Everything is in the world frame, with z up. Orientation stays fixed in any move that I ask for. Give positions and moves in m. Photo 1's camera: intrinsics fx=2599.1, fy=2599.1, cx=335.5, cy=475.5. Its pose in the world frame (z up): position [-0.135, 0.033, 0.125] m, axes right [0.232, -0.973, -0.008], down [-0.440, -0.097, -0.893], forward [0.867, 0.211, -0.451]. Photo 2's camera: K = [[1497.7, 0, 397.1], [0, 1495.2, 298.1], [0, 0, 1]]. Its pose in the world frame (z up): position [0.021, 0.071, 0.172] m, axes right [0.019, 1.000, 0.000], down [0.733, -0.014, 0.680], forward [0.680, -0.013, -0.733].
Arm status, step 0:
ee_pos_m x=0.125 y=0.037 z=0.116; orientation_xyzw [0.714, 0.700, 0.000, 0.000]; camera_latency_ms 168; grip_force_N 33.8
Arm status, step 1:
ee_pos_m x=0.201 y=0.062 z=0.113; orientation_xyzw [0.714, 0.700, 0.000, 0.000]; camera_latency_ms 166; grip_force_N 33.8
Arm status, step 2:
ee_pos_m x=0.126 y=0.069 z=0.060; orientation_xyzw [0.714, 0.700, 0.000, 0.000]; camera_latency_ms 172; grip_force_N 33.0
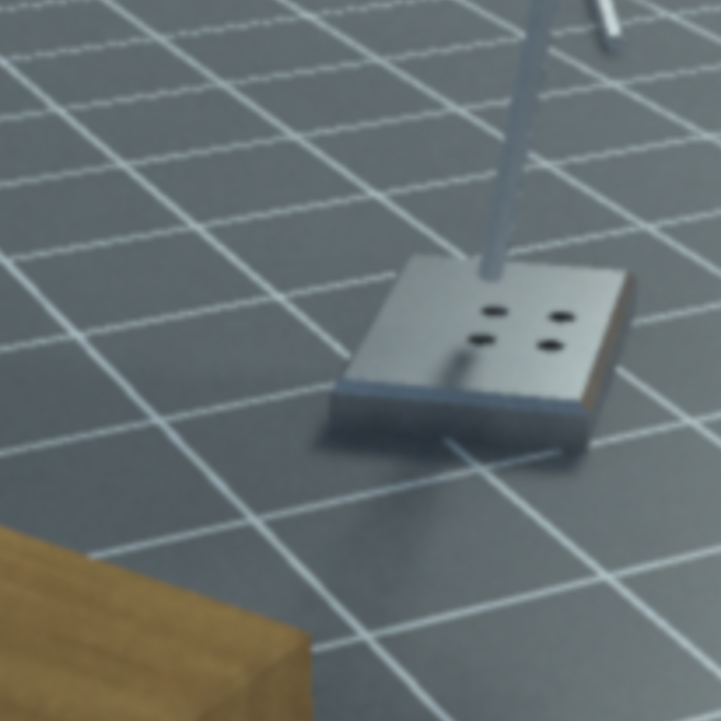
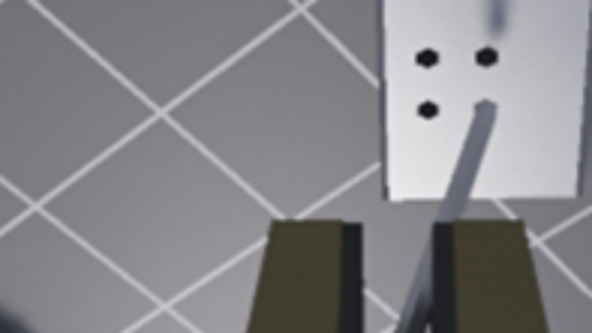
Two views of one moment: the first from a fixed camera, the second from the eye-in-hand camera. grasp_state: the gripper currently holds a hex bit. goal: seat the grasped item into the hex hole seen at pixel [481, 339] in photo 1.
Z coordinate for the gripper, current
0.060
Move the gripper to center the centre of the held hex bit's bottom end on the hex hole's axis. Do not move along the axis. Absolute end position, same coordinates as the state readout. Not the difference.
x=0.122 y=0.069 z=0.060
